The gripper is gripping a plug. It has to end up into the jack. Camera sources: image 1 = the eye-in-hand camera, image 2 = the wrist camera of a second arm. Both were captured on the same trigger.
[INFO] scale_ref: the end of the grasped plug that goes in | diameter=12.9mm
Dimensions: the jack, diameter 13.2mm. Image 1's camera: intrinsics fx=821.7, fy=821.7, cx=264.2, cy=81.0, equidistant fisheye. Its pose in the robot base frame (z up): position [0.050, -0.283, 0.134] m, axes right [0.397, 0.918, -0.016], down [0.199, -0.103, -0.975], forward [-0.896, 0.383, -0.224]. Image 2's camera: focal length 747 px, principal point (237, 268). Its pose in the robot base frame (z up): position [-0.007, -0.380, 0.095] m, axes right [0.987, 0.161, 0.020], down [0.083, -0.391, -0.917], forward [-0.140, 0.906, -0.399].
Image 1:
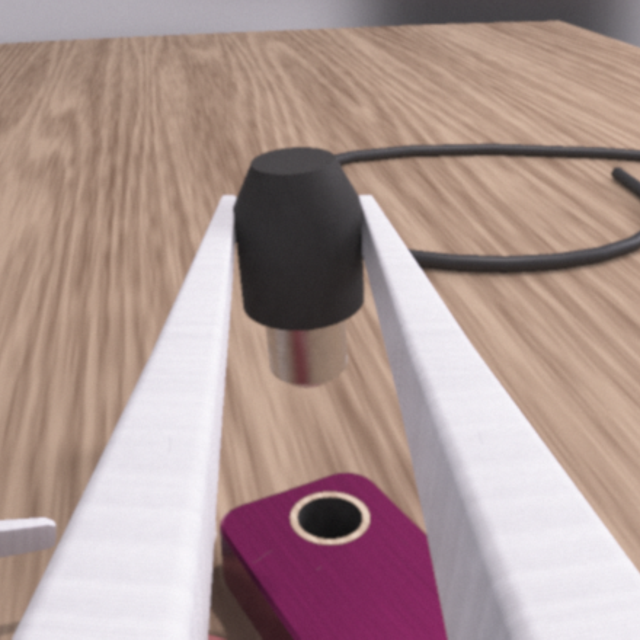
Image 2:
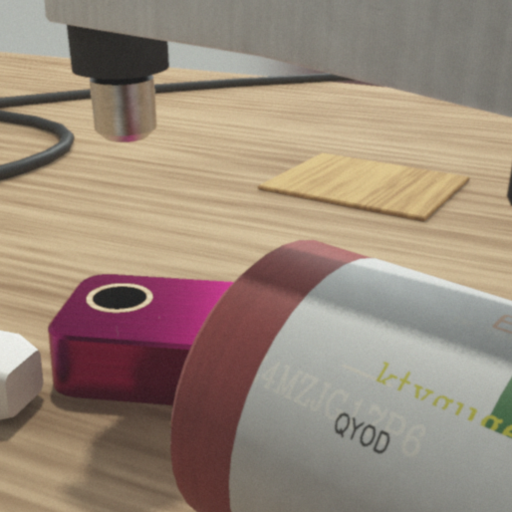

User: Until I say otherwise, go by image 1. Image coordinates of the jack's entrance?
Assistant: (330, 517)
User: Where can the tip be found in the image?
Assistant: (309, 372)
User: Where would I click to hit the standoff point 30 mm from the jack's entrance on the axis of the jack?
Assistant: (333, 400)
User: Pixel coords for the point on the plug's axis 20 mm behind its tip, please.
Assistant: (301, 266)
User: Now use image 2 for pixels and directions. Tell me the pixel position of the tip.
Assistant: (126, 136)
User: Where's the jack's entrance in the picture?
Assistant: (119, 297)
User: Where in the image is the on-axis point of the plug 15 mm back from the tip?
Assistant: (120, 63)
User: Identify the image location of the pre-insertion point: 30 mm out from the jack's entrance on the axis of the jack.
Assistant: (114, 178)
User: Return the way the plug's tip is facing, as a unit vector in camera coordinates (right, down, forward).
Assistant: [0.02, 0.89, 0.45]
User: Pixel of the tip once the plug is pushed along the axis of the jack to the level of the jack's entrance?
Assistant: (133, 314)
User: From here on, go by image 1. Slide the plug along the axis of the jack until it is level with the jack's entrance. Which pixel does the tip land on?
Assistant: (306, 547)
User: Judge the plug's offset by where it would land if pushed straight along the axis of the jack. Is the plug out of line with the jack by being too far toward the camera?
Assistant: Yes
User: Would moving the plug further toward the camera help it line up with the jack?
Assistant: No
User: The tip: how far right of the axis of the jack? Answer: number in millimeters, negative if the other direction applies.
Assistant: -4
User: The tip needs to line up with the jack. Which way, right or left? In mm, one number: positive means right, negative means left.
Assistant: 4
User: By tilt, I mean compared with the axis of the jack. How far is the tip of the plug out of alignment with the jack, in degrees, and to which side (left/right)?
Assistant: 4 degrees, right
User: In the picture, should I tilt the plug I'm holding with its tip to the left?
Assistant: Yes
